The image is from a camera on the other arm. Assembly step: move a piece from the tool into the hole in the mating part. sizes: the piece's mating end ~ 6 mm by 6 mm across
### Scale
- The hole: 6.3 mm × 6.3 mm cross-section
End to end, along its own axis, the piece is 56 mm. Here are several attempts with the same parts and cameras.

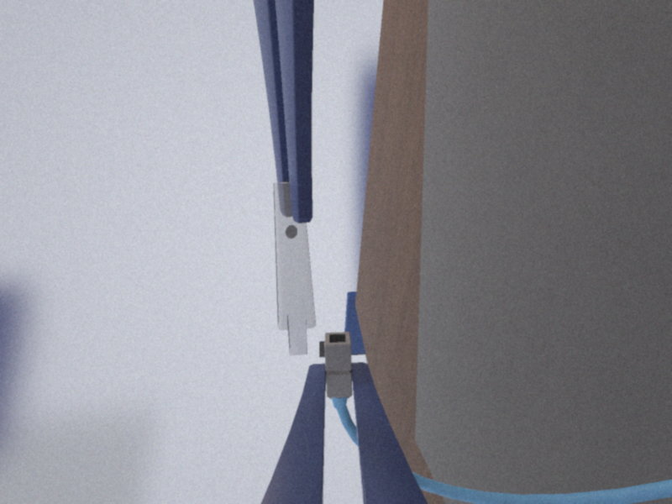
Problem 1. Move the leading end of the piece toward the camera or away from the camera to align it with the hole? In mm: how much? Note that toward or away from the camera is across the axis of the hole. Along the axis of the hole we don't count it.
away, 11.1 mm
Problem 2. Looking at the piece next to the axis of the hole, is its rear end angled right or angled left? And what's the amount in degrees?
0°
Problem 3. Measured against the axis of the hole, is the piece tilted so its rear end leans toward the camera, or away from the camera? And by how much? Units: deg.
away, 2°
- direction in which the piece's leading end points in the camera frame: [0.03, 0.97, 0.24]

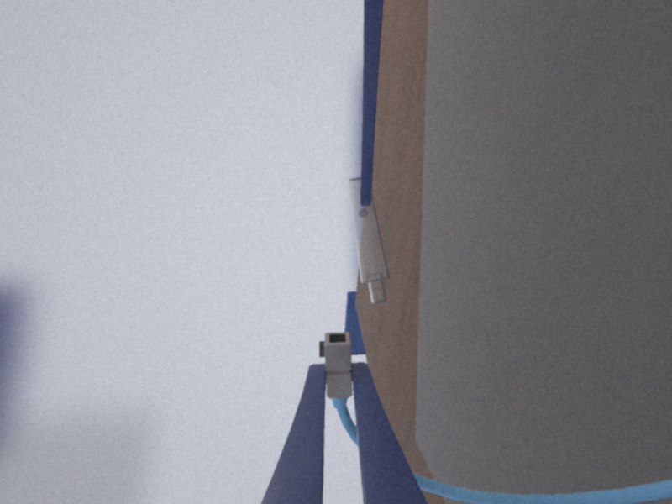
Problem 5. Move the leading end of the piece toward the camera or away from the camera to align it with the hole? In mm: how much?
toward, 28.6 mm
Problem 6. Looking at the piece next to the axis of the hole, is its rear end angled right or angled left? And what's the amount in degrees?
left, 9°
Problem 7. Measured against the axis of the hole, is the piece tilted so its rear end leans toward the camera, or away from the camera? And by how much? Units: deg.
away, 15°
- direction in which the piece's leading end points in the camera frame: [0.17, 0.99, 0.01]

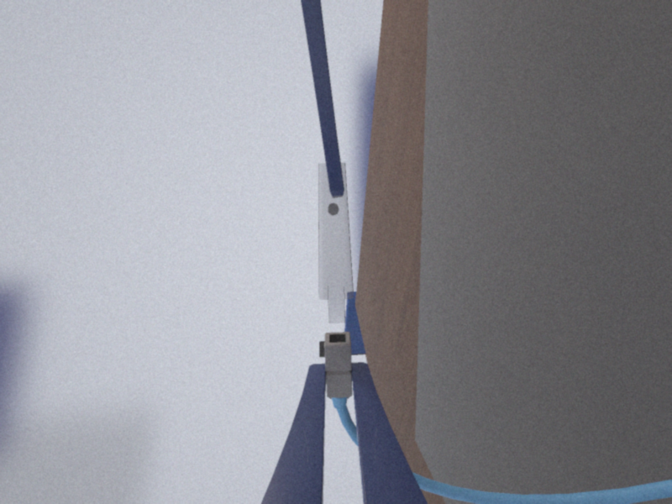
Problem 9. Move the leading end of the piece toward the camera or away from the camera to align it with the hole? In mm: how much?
0.0 mm
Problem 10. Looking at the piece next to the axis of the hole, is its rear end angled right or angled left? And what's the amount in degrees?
0°
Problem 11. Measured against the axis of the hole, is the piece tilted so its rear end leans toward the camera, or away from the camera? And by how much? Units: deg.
0°
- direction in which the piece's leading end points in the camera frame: [0.03, 0.96, 0.27]

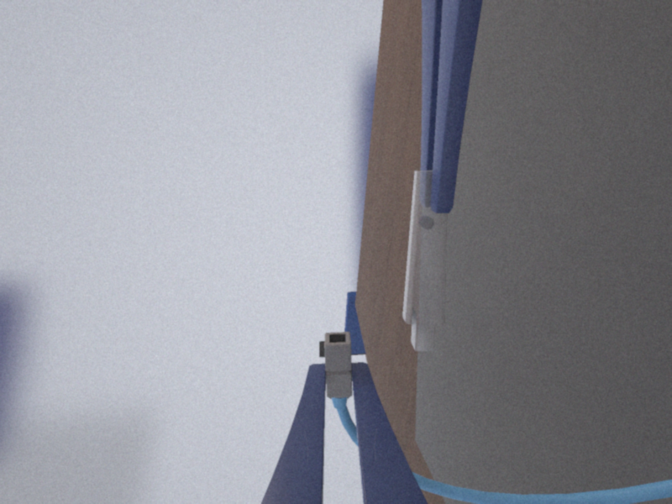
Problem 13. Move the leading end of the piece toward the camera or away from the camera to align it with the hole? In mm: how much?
away, 12.2 mm
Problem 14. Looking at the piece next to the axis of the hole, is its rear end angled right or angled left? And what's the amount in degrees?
right, 1°
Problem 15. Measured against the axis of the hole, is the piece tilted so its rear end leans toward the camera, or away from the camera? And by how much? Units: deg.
away, 2°
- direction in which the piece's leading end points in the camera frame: [0.01, 0.97, 0.24]

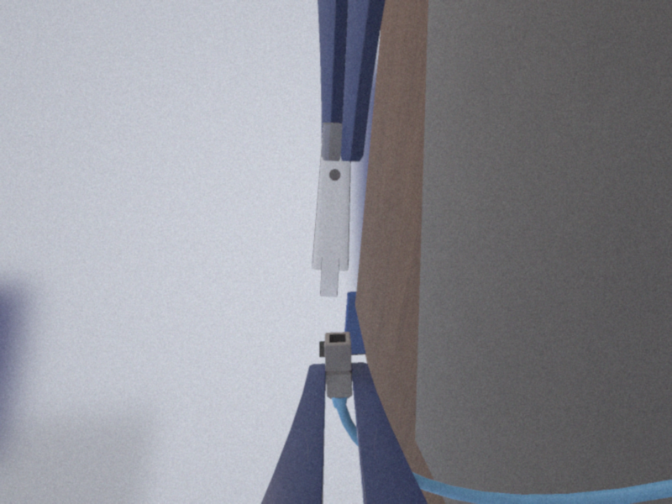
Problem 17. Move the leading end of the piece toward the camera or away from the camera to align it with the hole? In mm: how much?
away, 3.6 mm
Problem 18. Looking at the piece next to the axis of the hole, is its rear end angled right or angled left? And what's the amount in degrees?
right, 5°
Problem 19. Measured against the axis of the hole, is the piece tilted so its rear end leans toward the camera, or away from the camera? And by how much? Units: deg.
away, 2°
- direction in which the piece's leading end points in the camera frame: [-0.05, 0.97, 0.24]

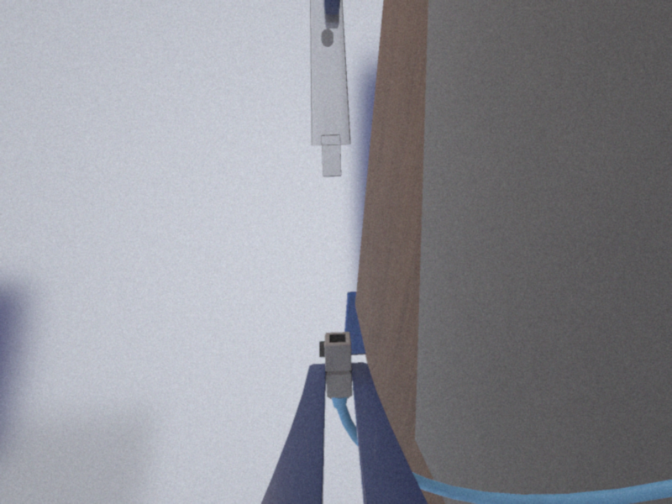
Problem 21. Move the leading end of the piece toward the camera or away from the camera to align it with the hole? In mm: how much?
0.0 mm
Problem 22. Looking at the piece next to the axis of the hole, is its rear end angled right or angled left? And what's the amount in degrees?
0°
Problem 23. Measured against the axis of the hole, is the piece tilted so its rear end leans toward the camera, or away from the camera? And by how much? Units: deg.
0°
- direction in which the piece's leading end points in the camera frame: [0.03, 0.96, 0.27]

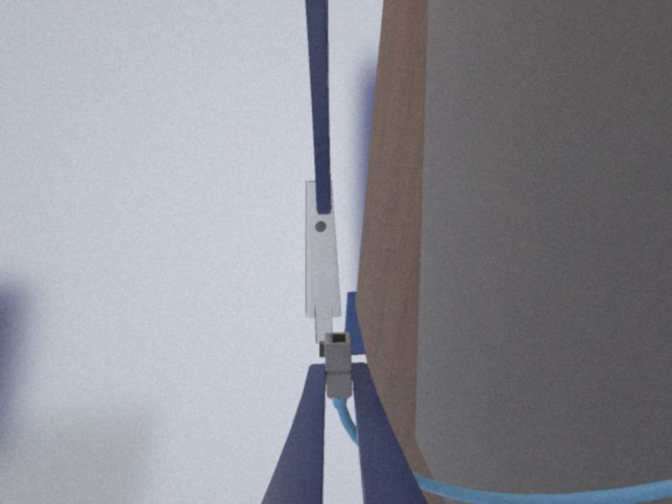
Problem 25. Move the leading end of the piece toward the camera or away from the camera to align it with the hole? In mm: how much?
away, 5.5 mm
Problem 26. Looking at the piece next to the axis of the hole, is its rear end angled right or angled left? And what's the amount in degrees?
0°
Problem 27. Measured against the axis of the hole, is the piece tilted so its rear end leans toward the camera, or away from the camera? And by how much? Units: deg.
away, 8°
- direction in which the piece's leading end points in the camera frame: [0.03, 0.99, 0.13]

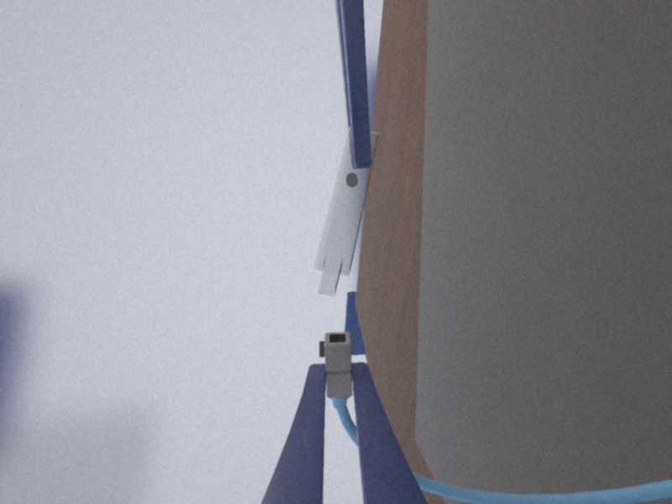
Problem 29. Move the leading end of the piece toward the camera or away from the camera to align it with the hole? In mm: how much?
toward, 0.2 mm
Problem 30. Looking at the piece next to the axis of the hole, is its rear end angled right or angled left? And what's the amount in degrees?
right, 13°
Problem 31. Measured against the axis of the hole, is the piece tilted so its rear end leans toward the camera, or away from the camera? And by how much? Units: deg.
toward, 11°
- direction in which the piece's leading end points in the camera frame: [-0.21, 0.88, 0.43]
